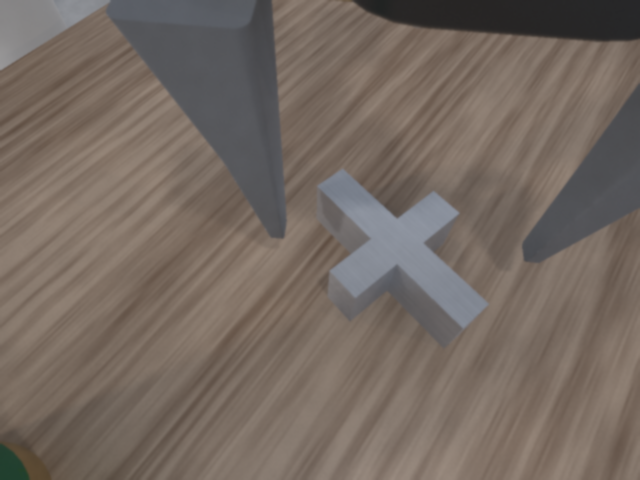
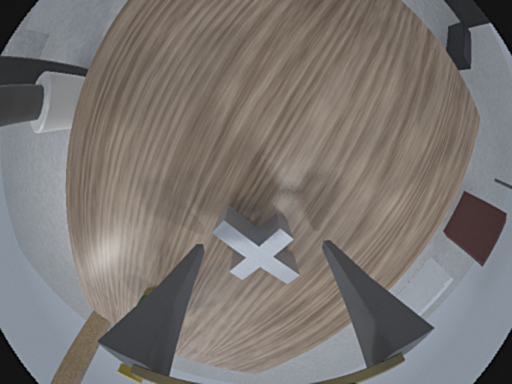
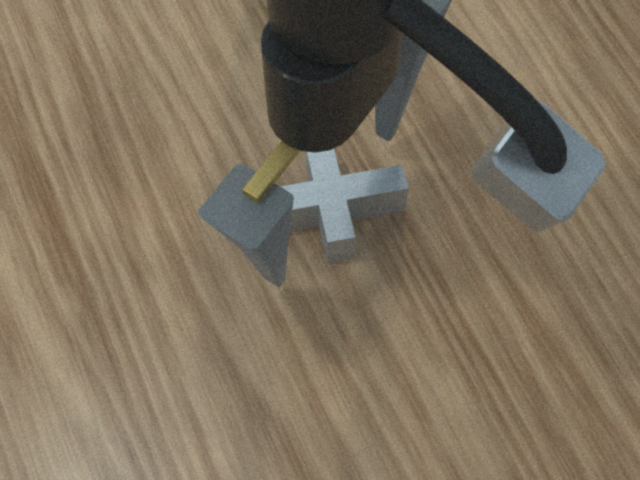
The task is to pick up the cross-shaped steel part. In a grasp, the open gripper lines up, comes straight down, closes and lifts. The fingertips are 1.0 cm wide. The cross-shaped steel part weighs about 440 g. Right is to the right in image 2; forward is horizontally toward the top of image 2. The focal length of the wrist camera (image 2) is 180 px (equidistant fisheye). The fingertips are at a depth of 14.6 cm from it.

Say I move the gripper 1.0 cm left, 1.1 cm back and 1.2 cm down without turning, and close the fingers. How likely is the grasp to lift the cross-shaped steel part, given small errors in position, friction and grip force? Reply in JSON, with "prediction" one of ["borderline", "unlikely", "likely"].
{"prediction": "likely"}

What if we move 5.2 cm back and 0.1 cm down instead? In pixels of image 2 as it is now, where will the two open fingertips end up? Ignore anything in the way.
(212, 286) and (312, 283)

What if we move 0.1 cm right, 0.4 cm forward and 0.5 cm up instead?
(203, 247) and (326, 243)

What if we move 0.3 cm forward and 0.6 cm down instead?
(205, 241) and (321, 238)

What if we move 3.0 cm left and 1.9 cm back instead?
(178, 261) and (287, 263)

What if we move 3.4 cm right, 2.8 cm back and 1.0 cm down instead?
(244, 265) and (343, 257)
